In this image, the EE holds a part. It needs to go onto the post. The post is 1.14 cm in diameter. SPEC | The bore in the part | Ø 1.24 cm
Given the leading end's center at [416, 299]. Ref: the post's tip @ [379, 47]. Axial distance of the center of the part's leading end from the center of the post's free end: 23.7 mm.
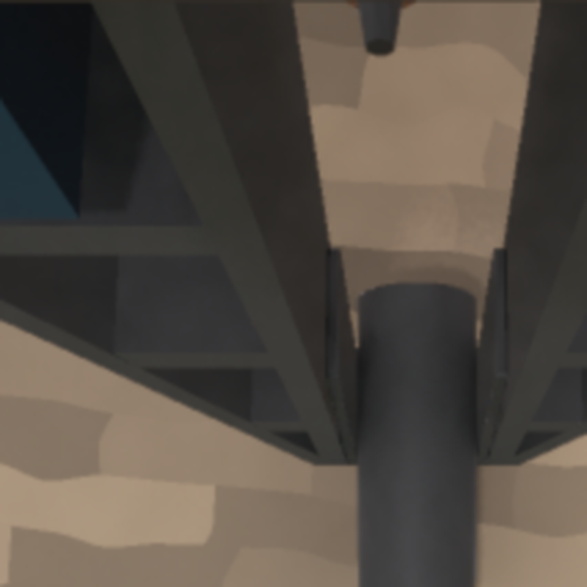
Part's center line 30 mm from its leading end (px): [416, 531]
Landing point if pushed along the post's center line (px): [416, 110]
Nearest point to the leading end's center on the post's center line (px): [380, 265]

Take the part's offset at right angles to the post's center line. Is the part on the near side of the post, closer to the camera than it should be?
No

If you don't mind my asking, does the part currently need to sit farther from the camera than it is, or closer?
closer
